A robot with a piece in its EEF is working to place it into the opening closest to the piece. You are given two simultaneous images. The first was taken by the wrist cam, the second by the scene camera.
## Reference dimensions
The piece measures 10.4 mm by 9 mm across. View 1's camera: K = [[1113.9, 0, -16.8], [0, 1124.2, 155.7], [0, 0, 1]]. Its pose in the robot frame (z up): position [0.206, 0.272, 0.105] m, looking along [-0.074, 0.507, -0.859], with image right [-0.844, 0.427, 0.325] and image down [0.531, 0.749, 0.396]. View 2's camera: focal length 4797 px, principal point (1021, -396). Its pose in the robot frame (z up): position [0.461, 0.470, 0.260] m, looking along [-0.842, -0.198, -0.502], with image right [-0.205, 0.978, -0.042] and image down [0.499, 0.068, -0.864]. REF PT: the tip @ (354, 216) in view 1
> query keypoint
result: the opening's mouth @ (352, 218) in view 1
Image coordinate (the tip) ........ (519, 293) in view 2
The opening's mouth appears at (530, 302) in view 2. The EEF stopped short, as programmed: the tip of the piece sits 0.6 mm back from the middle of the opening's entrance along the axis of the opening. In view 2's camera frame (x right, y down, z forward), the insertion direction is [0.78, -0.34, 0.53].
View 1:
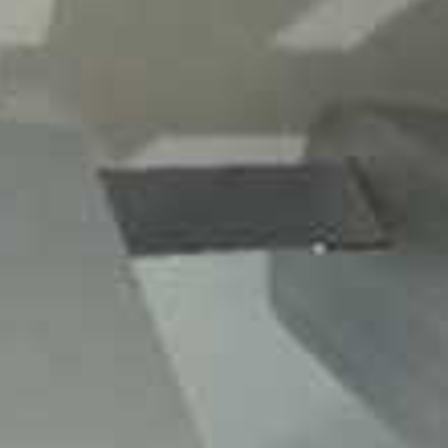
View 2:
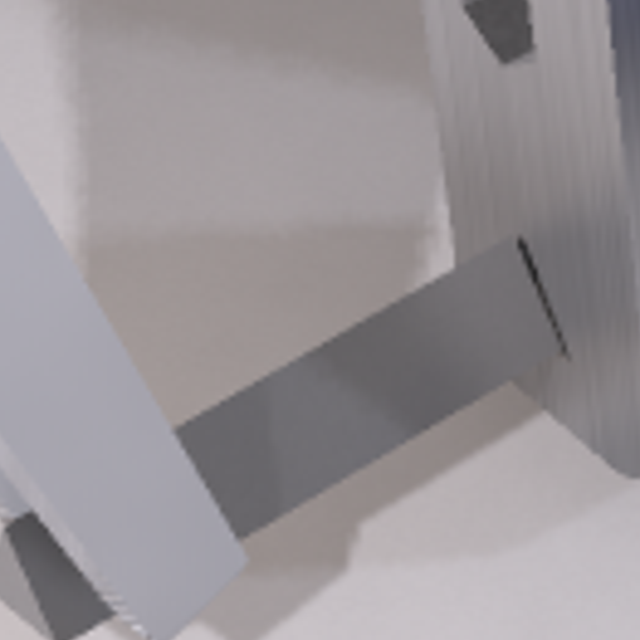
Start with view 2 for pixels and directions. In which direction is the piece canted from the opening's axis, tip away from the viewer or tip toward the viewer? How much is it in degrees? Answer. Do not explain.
4° away

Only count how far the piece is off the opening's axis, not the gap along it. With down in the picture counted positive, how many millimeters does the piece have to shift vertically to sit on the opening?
1.1 mm

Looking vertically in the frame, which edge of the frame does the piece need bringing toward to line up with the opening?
The bottom edge

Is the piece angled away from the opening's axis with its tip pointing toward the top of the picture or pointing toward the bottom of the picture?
up

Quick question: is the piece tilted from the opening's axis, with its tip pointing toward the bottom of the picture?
no

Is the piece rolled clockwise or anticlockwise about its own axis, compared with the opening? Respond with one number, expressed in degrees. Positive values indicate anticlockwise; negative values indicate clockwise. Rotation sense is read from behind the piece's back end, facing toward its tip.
0
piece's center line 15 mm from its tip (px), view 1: (236, 222)
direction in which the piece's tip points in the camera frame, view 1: [0.94, -0.02, 0.35]
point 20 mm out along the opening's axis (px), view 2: (322, 407)
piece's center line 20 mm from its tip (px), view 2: (322, 407)
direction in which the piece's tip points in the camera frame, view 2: [0.72, -0.37, 0.59]
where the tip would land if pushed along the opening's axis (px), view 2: (525, 290)
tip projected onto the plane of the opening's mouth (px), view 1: (358, 217)

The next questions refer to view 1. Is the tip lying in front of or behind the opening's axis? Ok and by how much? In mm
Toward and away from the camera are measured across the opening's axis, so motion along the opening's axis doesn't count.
1.1 mm in front

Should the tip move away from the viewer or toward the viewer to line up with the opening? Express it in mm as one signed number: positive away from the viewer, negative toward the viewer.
1.1
